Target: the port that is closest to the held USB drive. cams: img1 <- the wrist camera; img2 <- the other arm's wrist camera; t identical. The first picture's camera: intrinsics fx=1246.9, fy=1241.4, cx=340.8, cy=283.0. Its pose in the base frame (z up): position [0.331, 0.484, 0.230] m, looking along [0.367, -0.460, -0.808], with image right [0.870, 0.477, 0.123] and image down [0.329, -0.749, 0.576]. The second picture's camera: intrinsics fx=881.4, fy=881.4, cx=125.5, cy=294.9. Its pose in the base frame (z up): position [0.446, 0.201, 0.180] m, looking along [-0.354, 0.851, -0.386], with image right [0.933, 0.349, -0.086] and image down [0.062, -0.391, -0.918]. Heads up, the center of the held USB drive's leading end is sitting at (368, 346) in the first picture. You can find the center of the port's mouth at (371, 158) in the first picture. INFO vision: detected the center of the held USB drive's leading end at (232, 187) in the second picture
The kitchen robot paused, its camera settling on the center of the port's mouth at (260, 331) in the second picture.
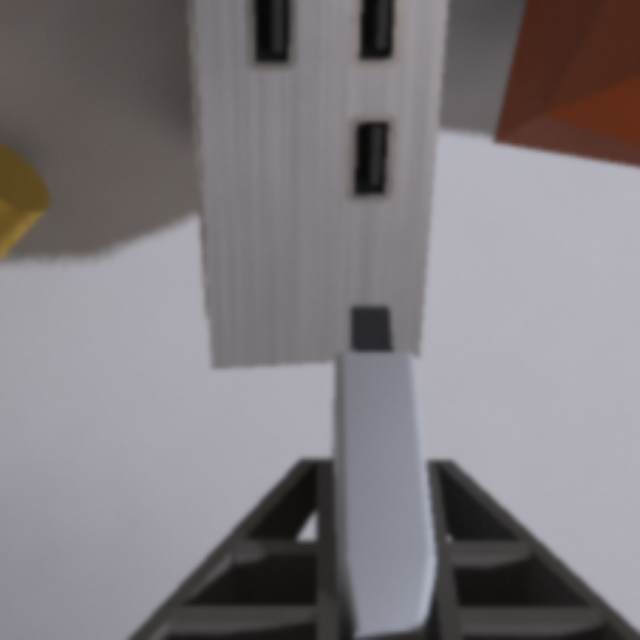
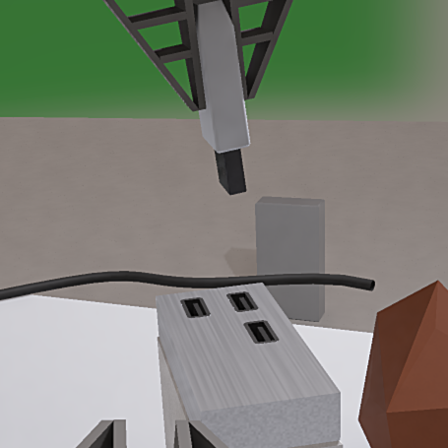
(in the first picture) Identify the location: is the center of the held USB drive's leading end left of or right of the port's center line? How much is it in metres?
left, 0.0064 m
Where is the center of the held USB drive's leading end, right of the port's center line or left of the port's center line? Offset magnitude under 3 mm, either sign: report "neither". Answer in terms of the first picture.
left
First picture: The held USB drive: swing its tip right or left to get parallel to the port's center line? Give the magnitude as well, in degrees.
left, 6.1°
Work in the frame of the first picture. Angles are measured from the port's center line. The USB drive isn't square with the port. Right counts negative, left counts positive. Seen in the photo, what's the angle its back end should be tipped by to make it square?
-6.1°
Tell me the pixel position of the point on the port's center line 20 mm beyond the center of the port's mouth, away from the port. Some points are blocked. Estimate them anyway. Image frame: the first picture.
(392, 234)
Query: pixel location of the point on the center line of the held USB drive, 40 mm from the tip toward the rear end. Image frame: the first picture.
(382, 619)
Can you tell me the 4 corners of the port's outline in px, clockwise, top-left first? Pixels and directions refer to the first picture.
(356, 122), (389, 120), (385, 194), (353, 195)
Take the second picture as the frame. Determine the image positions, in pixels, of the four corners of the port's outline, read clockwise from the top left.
(247, 323), (263, 321), (275, 340), (258, 342)
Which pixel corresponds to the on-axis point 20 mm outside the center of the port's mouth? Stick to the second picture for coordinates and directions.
(258, 264)
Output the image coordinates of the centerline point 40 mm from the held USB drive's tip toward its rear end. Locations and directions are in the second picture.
(208, 27)
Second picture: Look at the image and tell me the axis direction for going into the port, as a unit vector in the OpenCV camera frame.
[0.09, 0.92, 0.39]
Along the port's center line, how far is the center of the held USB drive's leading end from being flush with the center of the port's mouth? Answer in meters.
0.0421 m
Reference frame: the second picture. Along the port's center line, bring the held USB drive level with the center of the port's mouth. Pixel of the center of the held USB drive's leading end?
(238, 336)
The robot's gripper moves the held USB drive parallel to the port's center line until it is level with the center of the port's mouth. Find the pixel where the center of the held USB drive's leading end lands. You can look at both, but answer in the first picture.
(326, 166)
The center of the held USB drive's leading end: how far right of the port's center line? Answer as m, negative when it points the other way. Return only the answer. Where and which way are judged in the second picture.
-0.0060
